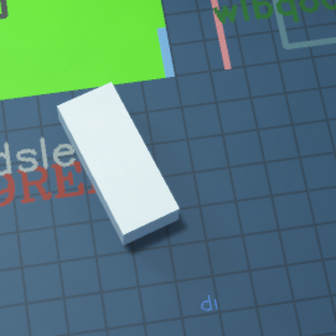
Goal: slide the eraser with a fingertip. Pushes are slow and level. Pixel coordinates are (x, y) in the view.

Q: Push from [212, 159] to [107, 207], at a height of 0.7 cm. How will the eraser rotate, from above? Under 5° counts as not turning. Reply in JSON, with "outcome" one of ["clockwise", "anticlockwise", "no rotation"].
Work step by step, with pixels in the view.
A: In the view, it goes mostly left.
The center of mass is at [117, 162].
The push's line passes below the center of mass.
Pushing left, below the center of mass, turns it clockwise.
Answer: {"outcome": "clockwise"}
